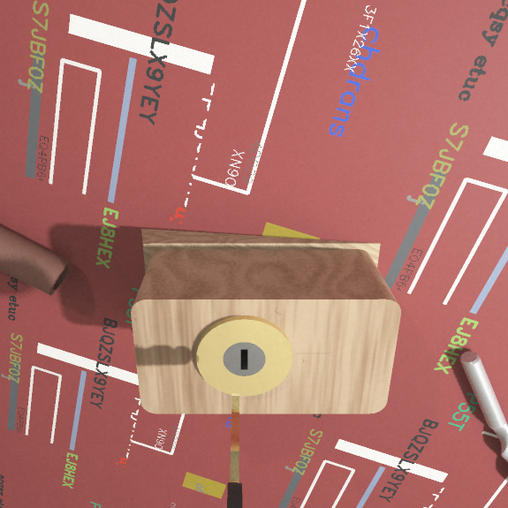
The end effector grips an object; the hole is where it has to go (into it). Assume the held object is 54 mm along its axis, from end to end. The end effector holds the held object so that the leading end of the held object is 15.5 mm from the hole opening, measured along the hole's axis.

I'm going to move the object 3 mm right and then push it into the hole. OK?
Not yet. Tilt the object's back end 2 degrees towards the camera, pivoting on its tip. Then make that move, and guide it straight in.
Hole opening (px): (244, 359)
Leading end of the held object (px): (235, 396)
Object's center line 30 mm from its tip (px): (233, 500)
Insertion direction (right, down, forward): [0.00, -0.36, 0.93]
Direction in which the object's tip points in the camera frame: [0.00, -0.40, 0.92]
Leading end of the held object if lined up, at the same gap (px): (244, 396)
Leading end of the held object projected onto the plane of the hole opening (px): (236, 359)
